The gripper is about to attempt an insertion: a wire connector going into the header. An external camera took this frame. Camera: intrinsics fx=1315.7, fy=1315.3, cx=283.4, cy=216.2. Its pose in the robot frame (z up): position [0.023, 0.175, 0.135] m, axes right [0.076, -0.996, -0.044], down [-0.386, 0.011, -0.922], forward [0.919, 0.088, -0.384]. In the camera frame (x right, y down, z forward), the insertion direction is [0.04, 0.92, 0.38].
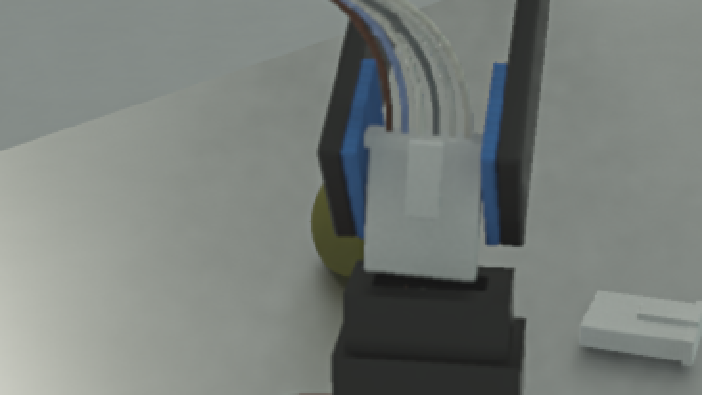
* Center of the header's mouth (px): (430, 281)

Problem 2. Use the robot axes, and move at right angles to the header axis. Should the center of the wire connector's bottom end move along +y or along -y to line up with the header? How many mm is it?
2 mm -y

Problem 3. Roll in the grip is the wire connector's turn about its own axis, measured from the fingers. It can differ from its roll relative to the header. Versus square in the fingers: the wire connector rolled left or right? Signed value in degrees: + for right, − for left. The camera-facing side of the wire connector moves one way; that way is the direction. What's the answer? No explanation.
2
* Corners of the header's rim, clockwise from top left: (376, 270), (489, 276), (486, 291), (371, 285)

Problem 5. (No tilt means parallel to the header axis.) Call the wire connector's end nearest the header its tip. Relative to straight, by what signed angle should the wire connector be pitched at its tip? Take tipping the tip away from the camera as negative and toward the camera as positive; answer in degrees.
-3°

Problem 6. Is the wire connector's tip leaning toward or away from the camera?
It's leaning toward the camera.

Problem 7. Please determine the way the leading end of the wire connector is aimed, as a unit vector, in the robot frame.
[-0.05, 0.06, -1.00]
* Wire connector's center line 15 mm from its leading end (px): (425, 184)

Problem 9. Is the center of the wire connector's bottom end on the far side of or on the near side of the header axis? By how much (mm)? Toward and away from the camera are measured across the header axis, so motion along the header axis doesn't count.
1 mm to the far side

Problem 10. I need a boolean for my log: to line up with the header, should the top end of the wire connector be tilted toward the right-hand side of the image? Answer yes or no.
no

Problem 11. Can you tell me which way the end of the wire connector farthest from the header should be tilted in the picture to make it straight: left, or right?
Left

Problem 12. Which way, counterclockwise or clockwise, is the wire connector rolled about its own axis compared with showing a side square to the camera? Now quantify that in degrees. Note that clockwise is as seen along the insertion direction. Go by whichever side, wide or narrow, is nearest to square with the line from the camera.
5° clockwise

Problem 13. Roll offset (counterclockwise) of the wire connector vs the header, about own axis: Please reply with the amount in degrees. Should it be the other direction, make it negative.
0
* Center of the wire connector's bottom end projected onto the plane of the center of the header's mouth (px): (420, 279)

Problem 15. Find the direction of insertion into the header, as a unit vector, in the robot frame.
[0.00, 0.00, -1.00]

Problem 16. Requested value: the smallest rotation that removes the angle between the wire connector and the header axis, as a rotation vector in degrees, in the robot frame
[-4, -3, 0]
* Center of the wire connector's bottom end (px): (420, 271)
